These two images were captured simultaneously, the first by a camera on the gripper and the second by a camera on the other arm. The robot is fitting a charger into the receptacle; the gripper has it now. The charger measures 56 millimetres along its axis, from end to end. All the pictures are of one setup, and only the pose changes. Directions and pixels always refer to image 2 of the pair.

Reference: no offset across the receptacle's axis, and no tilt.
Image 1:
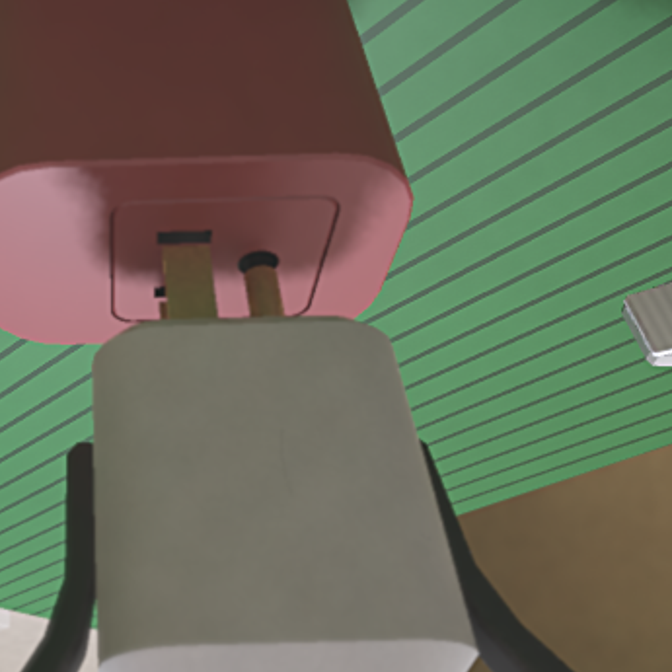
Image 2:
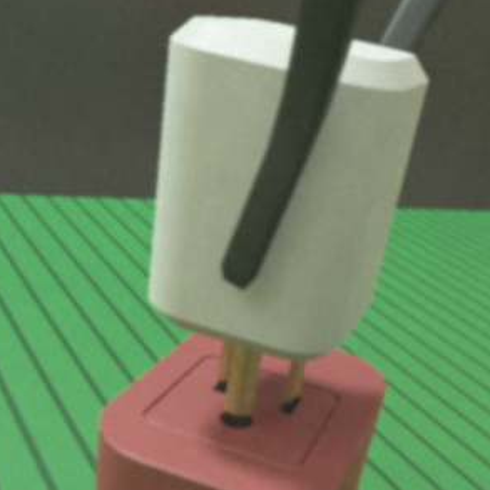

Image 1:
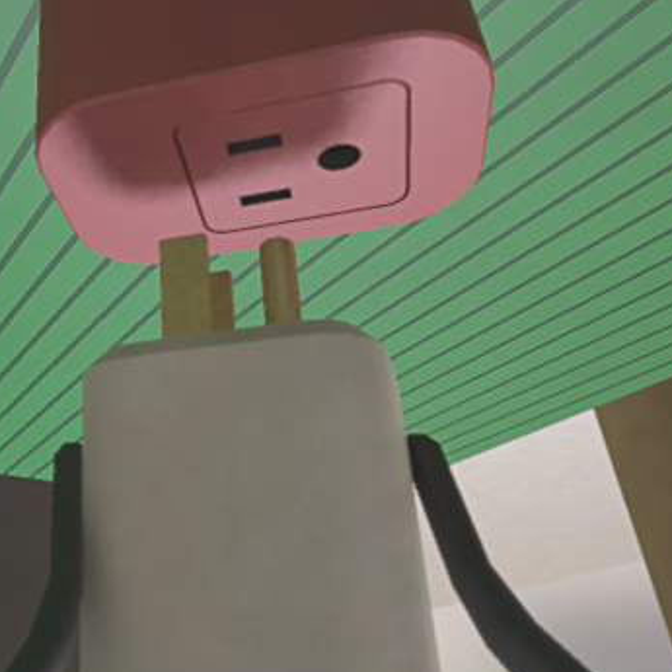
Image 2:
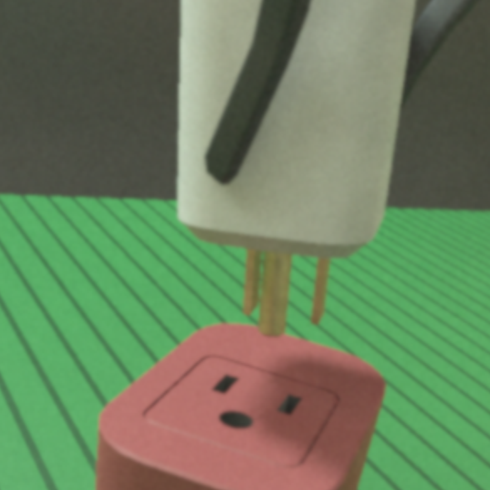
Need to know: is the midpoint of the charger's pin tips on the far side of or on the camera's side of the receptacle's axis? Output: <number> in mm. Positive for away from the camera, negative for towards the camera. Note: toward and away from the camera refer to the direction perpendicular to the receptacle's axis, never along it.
+10

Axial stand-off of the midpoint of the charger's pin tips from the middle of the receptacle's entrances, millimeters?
12 mm
